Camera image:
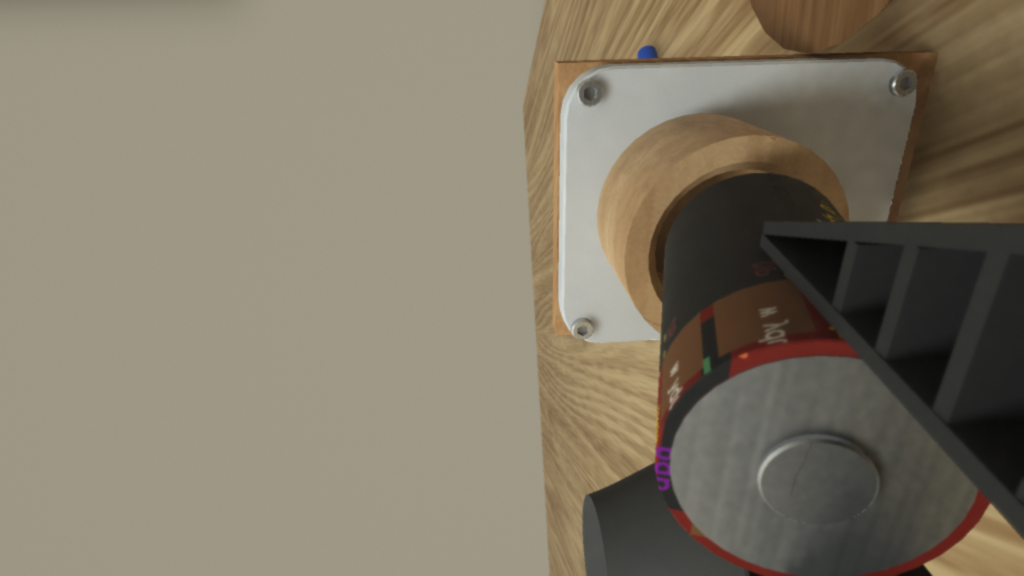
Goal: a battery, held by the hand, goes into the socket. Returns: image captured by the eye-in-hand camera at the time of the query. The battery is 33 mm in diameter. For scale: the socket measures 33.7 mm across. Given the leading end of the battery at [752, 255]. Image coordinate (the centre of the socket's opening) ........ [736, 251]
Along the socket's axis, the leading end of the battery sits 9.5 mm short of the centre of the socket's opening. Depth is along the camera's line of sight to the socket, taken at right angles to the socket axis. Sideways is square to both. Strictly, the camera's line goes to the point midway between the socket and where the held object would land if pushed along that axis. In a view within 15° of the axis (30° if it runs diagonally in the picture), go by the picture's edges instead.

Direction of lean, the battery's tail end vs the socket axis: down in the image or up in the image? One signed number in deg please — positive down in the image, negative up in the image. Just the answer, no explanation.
12
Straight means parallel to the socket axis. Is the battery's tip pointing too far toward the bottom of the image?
No
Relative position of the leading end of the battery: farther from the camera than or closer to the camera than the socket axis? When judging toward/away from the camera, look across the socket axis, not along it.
Closer
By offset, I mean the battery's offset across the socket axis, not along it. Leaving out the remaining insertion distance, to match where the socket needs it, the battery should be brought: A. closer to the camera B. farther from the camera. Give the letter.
B
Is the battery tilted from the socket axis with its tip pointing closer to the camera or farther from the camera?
Farther
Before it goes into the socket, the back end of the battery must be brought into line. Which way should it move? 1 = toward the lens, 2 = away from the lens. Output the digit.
2
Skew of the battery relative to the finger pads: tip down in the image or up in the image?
Up
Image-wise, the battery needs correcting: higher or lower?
Lower
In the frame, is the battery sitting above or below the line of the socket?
Above
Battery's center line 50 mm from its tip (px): [796, 413]
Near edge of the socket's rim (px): [681, 204]
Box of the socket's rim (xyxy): [658, 172, 815, 322]
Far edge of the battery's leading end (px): [810, 311]
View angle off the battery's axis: 23°
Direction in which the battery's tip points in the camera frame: [0.24, -0.43, 0.87]
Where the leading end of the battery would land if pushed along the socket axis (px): [732, 239]
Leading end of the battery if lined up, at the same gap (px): [757, 268]
